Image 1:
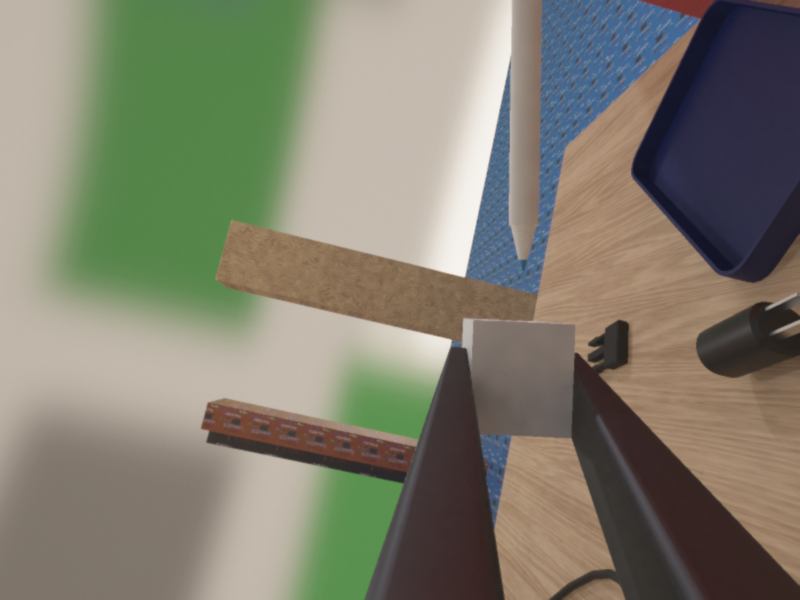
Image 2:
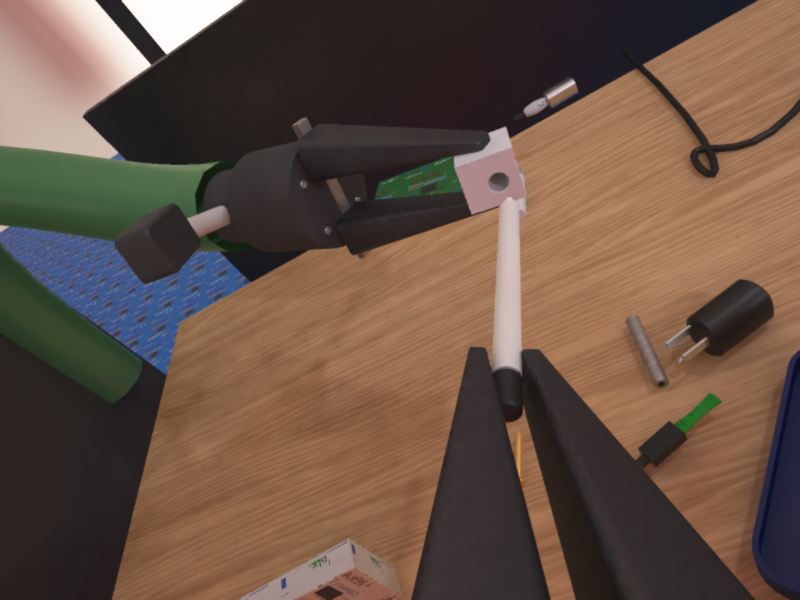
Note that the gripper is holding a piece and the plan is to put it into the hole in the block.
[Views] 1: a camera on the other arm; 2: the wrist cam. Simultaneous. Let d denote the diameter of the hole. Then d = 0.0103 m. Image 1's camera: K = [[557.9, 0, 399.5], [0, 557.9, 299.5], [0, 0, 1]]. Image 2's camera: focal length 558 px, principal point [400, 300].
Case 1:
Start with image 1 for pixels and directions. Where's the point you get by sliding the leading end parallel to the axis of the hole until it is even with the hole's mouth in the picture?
[520, 320]
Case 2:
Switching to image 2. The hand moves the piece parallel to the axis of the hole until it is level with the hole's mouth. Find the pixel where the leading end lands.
[506, 183]
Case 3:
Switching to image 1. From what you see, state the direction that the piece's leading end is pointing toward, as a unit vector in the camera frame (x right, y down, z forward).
[0.00, 1.00, 0.08]
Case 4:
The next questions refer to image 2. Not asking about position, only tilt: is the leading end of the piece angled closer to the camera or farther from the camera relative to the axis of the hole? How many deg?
2° farther
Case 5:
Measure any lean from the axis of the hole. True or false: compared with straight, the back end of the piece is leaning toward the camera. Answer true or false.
true
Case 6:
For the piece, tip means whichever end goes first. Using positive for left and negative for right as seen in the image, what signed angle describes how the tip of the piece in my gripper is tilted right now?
-6°
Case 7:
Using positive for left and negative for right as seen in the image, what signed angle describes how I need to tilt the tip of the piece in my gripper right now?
6°
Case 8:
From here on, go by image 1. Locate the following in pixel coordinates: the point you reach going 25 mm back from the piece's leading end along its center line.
[524, 189]
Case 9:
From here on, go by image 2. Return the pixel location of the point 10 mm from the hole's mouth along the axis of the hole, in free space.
[500, 190]
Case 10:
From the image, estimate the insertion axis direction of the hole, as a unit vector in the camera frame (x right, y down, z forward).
[0.06, -0.57, 0.82]
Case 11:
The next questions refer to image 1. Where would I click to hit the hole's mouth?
[517, 320]
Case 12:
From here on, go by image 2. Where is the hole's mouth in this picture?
[498, 182]
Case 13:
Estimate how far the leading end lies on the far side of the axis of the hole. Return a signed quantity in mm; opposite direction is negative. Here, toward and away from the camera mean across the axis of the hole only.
1
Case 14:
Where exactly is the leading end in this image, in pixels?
[509, 196]
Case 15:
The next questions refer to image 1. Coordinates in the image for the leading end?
[522, 270]
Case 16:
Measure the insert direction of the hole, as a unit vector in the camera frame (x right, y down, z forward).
[-0.04, 1.00, -0.02]
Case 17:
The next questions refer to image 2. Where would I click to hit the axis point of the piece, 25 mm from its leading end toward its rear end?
[509, 219]
